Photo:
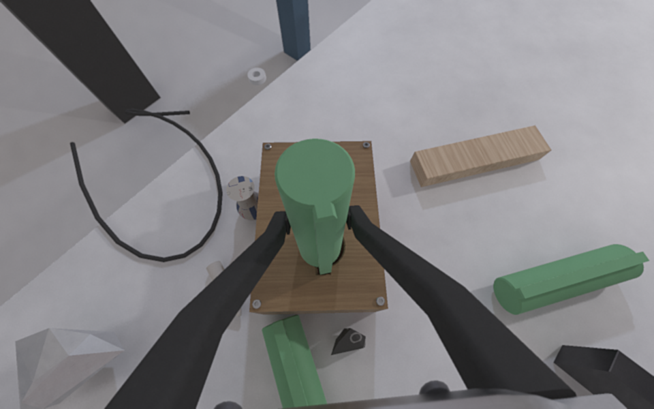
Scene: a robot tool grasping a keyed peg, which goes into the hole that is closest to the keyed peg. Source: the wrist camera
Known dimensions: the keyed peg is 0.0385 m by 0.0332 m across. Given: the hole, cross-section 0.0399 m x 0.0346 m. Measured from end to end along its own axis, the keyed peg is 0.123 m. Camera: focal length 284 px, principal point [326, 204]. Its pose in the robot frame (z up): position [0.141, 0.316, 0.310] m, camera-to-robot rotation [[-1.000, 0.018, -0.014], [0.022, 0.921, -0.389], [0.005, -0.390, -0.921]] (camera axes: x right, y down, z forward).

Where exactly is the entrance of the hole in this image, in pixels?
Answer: [322, 245]
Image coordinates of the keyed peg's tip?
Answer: [320, 246]
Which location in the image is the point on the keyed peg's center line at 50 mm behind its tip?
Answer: [318, 226]
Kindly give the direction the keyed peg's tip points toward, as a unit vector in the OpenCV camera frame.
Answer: [-0.01, 0.39, 0.92]
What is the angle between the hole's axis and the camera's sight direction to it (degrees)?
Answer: 15 deg
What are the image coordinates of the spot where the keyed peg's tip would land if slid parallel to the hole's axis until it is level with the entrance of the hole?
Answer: [320, 246]
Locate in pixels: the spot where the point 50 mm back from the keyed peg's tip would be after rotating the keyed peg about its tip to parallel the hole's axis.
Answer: [318, 226]
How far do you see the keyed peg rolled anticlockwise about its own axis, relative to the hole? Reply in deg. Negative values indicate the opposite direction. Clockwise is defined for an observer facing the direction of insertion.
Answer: 11
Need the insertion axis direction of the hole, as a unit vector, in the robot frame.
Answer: [0.00, 0.00, -1.00]
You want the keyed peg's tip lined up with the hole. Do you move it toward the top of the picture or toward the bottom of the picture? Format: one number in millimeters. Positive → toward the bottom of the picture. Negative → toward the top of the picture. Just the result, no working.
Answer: -1.0
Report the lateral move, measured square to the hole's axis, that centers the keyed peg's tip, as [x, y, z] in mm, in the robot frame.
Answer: [-2.4, -0.9, 0.0]
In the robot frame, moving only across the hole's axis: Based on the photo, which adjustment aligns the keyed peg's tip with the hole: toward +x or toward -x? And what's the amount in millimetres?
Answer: -x, 2.4 mm
